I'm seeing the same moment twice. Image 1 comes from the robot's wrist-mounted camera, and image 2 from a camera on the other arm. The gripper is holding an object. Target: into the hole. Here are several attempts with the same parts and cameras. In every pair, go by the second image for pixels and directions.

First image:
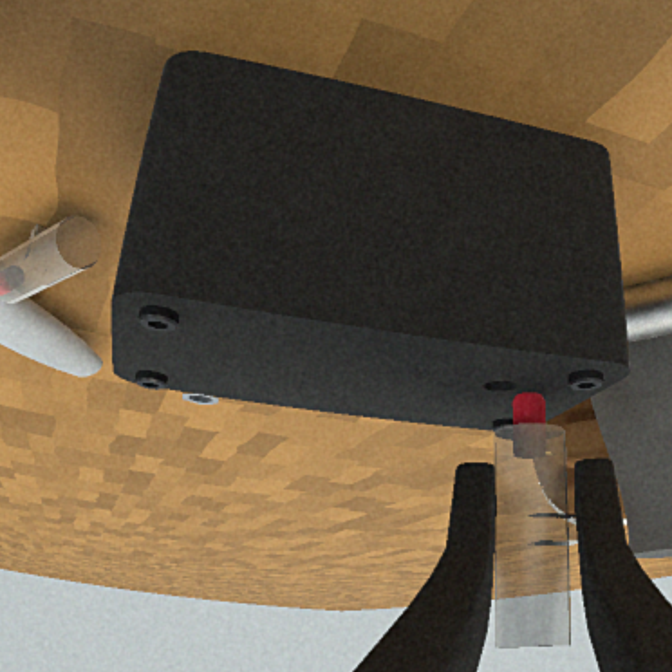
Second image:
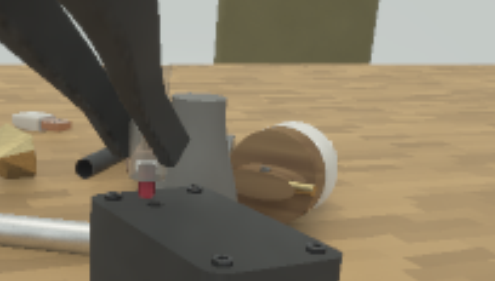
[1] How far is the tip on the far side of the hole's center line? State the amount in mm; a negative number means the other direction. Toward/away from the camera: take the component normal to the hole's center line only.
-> 3.0
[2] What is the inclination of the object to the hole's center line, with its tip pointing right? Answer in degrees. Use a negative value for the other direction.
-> 0
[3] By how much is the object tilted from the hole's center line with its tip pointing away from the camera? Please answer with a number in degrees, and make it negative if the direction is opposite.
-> 0
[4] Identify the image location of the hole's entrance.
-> [155, 204]
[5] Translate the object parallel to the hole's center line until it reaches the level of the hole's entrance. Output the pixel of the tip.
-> [146, 201]

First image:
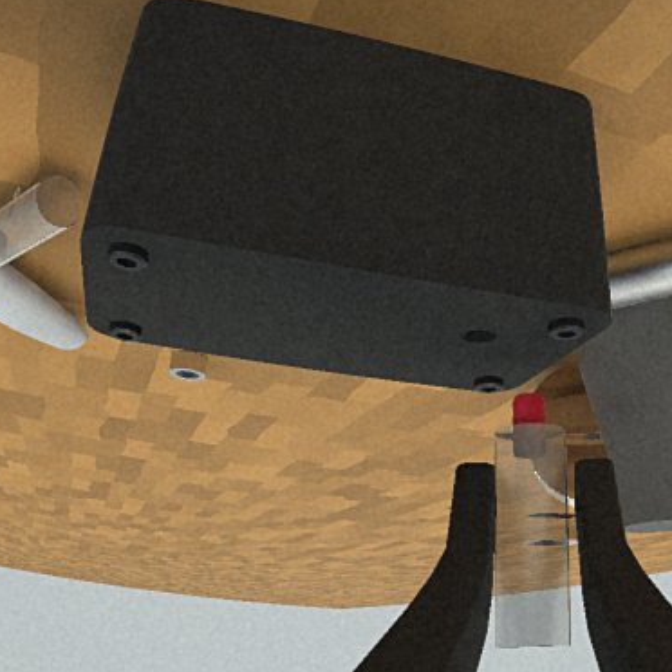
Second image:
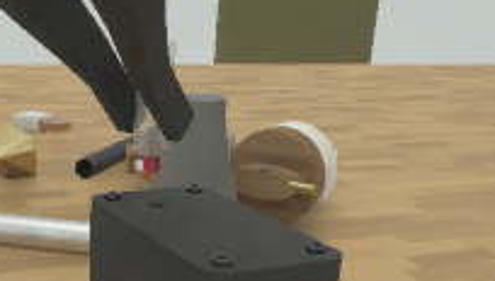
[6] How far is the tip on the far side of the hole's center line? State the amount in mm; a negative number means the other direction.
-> 8.5
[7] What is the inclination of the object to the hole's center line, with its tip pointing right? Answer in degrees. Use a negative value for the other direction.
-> 0
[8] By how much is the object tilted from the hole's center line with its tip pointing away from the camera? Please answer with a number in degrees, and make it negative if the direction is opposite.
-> 0
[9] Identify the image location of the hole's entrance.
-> [155, 204]
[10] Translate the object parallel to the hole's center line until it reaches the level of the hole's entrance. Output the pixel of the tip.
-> [150, 195]

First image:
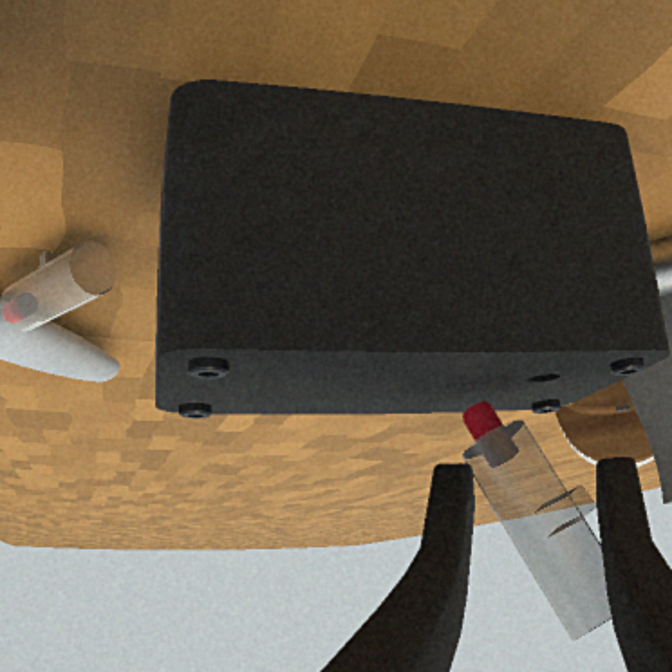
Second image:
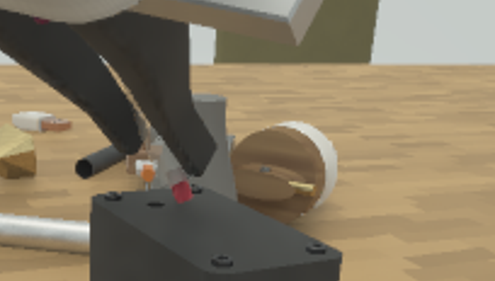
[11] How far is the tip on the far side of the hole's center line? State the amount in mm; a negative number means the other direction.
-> -6.1
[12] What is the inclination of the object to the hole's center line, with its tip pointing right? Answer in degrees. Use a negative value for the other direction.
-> 23
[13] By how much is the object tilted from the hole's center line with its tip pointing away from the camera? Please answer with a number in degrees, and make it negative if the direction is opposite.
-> -9
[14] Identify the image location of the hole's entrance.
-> [155, 204]
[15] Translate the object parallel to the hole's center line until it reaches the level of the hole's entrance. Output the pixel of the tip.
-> [184, 213]

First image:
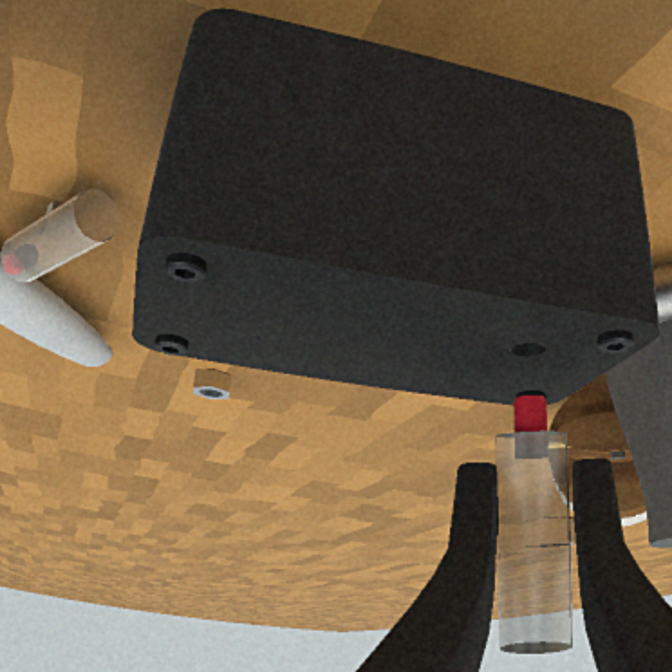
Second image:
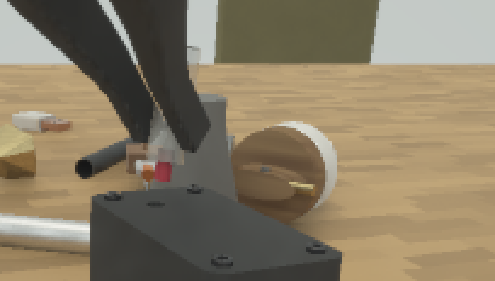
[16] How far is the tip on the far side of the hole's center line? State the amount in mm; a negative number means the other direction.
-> 2.0
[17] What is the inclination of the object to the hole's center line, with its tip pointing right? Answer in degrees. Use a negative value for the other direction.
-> -6
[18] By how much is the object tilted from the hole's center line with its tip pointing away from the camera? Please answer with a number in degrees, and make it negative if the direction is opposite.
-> -9
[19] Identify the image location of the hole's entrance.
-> [155, 204]
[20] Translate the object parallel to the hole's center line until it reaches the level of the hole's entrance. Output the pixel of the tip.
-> [160, 202]
